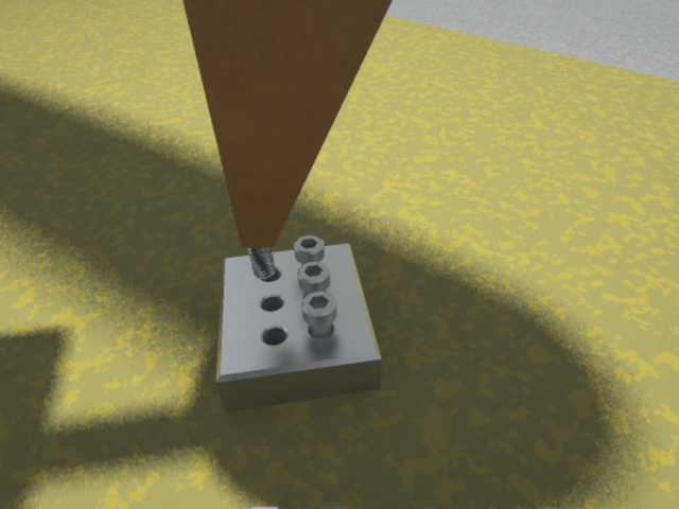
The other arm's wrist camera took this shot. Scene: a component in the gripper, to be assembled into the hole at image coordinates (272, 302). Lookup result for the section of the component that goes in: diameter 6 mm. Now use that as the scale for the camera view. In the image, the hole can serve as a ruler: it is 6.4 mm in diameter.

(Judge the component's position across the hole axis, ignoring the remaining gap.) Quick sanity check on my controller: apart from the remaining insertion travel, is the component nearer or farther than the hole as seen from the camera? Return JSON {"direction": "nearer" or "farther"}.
{"direction": "nearer"}
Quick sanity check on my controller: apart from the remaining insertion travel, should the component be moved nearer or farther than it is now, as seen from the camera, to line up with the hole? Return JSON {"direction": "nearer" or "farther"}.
{"direction": "farther"}
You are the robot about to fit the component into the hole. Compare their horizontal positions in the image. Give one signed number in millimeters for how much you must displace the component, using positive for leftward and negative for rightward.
-0.7 mm
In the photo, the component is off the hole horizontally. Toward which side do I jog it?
The right side
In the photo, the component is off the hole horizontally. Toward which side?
The left side
